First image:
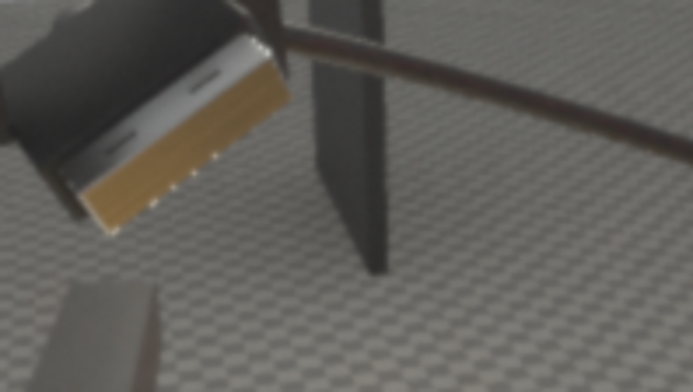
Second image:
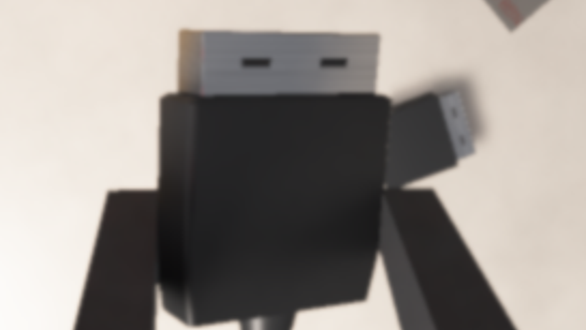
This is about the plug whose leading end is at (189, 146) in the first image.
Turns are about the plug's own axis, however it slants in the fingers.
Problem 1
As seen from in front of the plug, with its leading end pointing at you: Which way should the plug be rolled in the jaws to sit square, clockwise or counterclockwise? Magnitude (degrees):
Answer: Clockwise, 27.6°
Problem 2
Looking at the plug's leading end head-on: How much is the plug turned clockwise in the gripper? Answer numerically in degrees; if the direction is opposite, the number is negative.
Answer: -27.6
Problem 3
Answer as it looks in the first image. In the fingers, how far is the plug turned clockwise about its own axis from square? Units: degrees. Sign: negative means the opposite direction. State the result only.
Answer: -27.6
